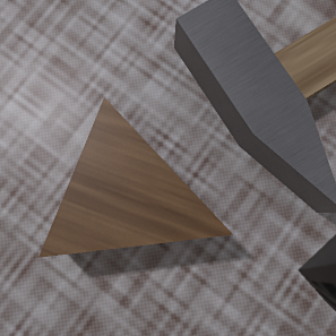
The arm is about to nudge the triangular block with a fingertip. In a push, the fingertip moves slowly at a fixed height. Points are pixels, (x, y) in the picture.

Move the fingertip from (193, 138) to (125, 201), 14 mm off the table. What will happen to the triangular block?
It slides along with almost no turn.
